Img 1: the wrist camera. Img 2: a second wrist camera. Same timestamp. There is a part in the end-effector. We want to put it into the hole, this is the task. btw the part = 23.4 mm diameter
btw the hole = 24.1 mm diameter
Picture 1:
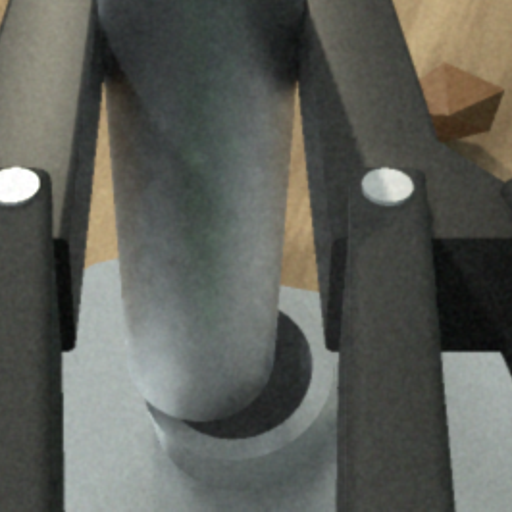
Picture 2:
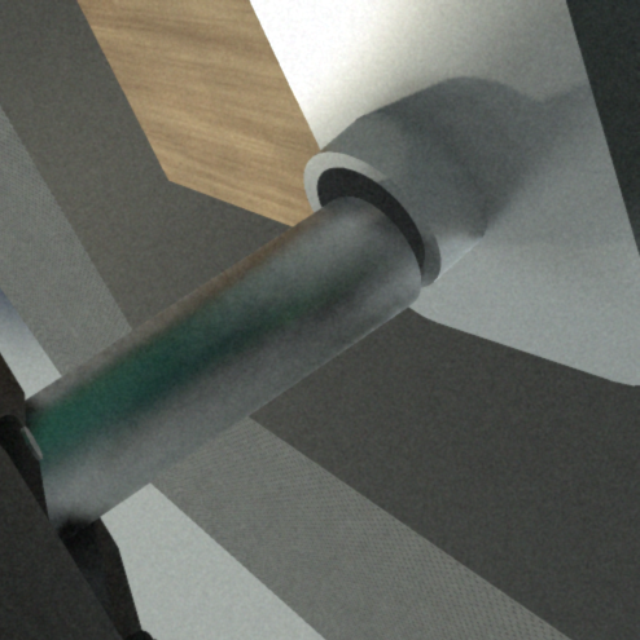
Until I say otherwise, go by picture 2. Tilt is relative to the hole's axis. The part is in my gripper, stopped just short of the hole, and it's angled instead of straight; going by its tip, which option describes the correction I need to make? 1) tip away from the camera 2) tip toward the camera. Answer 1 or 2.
2
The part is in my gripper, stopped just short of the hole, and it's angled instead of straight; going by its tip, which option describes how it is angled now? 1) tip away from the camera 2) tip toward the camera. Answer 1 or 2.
1
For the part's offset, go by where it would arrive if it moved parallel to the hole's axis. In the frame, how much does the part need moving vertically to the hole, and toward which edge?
4 mm, toward the top edge
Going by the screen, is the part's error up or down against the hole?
The error is down on the screen.
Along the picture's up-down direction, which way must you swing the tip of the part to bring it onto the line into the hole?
Upward
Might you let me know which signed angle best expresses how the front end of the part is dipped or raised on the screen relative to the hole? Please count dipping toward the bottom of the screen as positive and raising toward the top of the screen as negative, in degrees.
+7°
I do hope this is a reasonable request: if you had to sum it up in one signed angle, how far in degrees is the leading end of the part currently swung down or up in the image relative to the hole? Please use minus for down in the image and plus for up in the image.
-7°
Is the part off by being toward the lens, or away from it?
Away from the lens, 4 mm.
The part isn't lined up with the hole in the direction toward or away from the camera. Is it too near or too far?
Too far
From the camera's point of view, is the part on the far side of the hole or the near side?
The far side
